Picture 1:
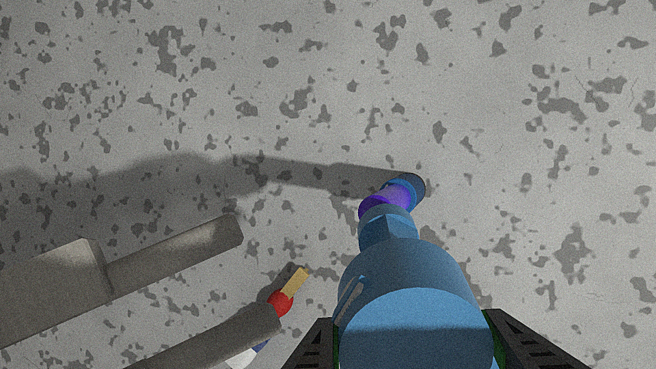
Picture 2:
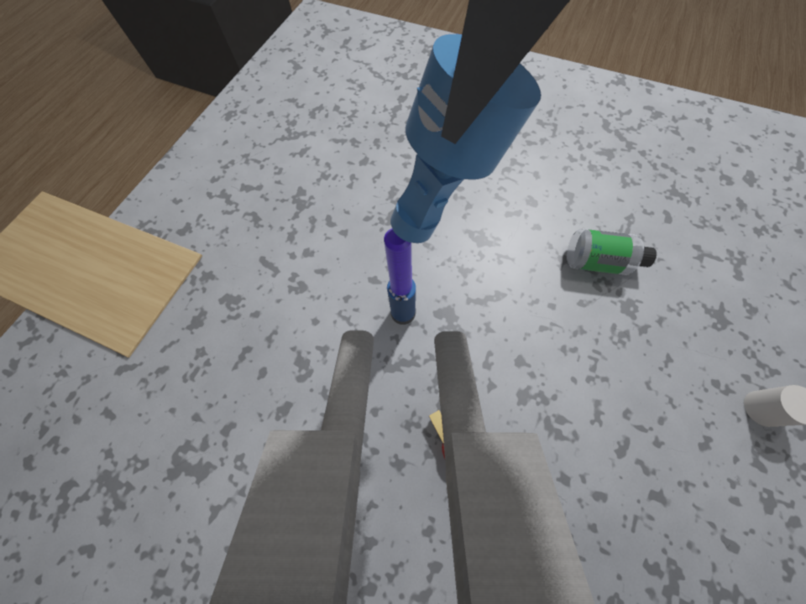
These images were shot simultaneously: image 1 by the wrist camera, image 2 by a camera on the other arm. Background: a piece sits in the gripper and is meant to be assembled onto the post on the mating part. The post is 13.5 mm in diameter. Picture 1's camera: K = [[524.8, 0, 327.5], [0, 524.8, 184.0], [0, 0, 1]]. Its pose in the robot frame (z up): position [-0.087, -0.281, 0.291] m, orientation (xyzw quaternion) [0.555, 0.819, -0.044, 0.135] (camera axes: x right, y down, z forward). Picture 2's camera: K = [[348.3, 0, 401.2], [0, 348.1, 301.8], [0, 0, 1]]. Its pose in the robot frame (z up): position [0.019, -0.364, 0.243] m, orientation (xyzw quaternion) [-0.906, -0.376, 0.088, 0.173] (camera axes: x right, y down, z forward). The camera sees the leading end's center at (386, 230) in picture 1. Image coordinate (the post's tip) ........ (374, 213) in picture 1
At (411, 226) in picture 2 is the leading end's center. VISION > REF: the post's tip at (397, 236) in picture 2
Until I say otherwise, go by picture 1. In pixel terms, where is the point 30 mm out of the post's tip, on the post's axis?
(356, 226)

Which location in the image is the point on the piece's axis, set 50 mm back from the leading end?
(404, 307)

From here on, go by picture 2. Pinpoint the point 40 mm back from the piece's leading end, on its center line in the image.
(447, 154)

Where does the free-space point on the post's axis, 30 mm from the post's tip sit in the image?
(394, 194)

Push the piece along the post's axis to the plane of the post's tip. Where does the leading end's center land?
(411, 231)

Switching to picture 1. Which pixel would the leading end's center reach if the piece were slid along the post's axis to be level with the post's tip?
(388, 228)

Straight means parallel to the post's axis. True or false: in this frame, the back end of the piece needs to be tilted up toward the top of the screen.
True

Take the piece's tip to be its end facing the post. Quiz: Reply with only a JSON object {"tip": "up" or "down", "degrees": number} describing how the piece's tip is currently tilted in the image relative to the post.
{"tip": "up", "degrees": 14}

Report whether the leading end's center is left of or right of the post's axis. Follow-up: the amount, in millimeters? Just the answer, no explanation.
right, 5 mm

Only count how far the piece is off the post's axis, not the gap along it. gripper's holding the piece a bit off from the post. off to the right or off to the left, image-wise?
to the right

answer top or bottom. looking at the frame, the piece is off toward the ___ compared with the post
bottom

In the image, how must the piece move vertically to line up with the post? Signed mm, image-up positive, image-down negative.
+5 mm

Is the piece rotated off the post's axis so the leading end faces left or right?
left

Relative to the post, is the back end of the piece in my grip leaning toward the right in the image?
Yes

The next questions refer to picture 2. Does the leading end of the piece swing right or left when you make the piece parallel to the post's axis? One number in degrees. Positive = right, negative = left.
20

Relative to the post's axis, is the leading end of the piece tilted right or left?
left
